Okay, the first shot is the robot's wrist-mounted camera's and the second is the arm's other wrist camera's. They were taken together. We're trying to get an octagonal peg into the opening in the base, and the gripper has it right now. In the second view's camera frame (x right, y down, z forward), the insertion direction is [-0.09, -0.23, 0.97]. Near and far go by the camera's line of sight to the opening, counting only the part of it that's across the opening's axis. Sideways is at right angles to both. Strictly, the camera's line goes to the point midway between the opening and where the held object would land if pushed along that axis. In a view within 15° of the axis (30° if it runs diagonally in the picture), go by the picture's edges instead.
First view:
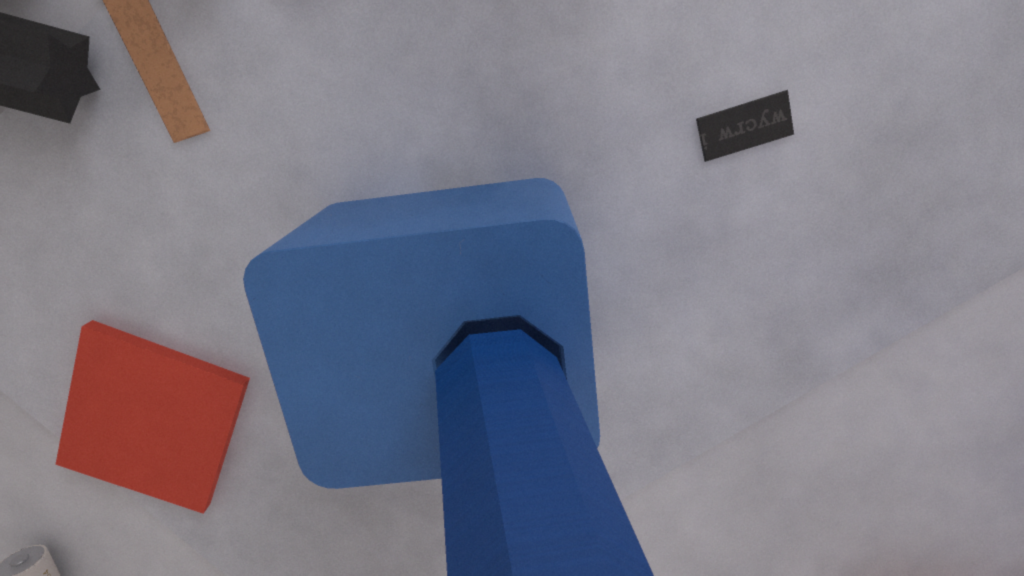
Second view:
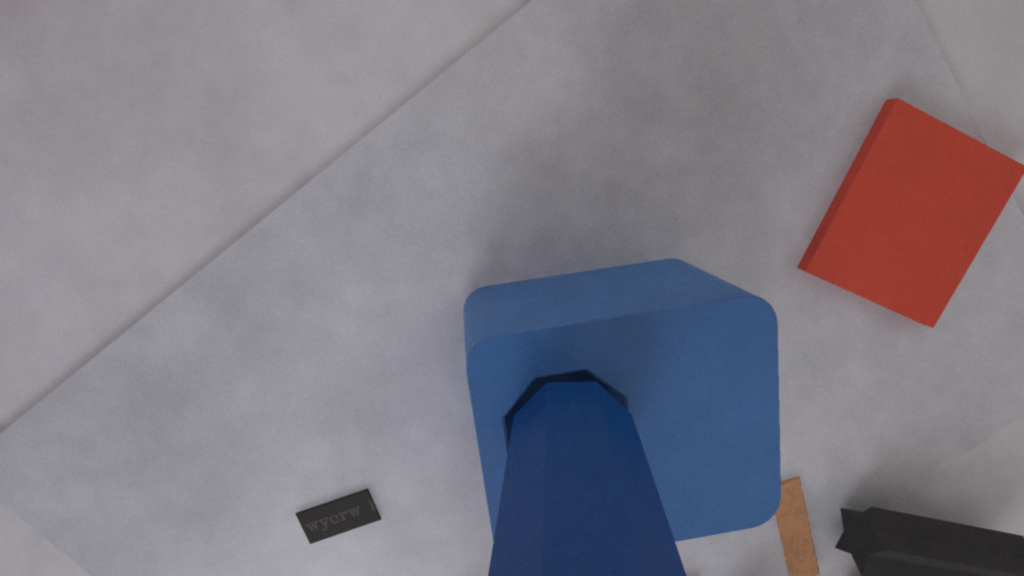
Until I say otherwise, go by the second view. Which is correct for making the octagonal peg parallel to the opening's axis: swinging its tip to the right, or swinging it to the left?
Left

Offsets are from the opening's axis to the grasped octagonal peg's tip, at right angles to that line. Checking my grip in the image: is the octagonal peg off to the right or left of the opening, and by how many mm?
Right, 0.9 mm

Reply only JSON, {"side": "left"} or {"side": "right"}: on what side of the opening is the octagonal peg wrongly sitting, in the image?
{"side": "right"}

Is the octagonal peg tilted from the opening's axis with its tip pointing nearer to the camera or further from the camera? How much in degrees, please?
5.9° further

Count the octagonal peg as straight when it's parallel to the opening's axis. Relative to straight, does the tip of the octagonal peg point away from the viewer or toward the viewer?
away
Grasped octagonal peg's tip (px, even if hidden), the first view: x=497, y=383
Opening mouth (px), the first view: x=500, y=377
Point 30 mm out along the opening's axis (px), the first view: x=497, y=435
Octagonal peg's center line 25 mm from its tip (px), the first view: x=509, y=434
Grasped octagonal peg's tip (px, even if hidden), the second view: x=572, y=435
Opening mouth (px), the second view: x=567, y=431
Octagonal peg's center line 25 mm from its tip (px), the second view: x=576, y=476
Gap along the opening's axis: 3.2 mm
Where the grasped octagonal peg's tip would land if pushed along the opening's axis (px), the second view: x=570, y=430
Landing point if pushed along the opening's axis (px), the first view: x=497, y=377

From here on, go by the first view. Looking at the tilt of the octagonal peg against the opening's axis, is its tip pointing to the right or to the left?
Left

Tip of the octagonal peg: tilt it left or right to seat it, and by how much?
Right by 9.5°
